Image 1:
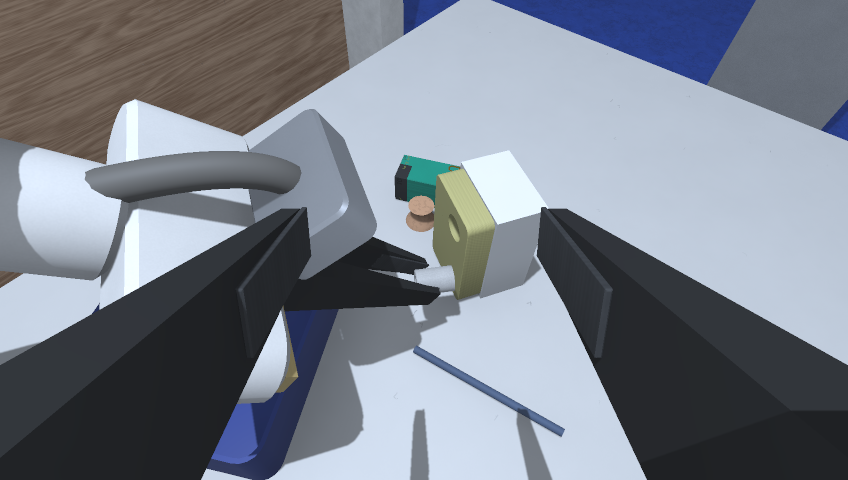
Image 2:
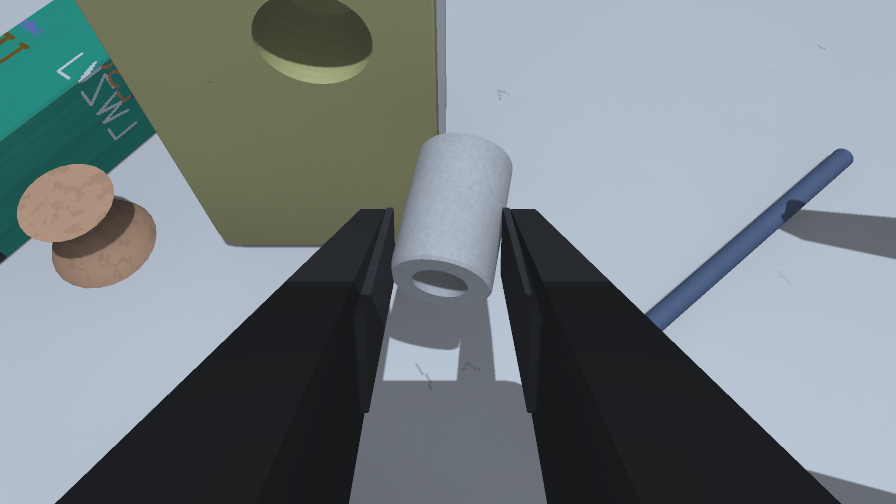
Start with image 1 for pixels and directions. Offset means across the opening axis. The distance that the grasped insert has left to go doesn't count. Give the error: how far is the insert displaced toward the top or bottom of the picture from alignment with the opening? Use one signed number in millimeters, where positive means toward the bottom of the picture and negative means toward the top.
+30 mm

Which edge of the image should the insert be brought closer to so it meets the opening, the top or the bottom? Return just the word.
top

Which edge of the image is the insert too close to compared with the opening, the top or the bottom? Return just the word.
bottom

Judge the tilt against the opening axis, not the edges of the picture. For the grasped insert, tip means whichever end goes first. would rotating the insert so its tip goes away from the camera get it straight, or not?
yes

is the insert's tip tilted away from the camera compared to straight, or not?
no

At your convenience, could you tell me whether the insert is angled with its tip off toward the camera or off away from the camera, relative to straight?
Toward

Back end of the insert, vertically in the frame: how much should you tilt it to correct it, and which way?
9°, down

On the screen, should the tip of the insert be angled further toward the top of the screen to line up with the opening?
Yes

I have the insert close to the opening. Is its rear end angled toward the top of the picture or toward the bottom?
Top
